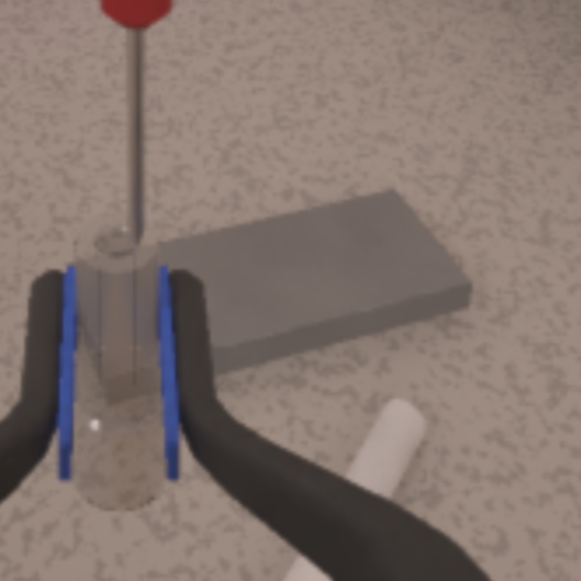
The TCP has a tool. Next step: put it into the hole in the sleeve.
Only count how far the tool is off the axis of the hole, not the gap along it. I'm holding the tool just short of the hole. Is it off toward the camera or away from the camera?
It's off toward the camera.

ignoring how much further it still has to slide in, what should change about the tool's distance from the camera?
make it farther

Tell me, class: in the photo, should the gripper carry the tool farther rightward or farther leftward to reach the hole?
It should carry it farther leftward.

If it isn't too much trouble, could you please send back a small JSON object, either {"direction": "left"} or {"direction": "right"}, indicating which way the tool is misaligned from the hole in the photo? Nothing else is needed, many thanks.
{"direction": "right"}

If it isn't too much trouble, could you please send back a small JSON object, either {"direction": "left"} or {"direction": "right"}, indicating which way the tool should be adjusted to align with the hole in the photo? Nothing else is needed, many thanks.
{"direction": "left"}
